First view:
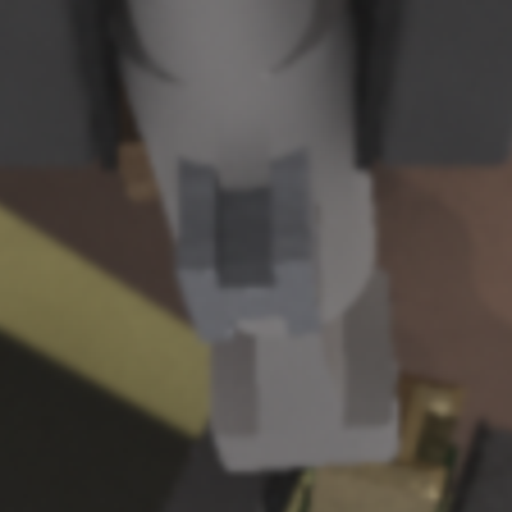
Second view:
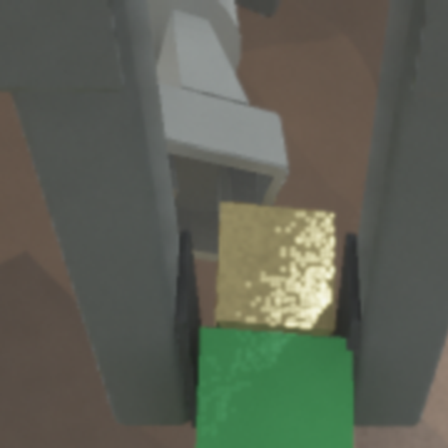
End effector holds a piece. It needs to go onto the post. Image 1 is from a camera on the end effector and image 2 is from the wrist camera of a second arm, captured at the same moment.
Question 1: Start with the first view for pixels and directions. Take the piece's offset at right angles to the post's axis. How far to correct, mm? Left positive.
-10.4 mm
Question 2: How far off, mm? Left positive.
10.4 mm
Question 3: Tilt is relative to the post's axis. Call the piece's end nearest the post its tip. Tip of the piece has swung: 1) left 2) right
2
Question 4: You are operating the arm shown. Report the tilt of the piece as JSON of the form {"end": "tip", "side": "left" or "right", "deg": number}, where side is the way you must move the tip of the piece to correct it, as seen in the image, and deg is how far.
{"end": "tip", "side": "left", "deg": 9}
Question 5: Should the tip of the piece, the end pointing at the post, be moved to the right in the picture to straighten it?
No
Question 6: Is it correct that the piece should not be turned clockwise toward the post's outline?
No
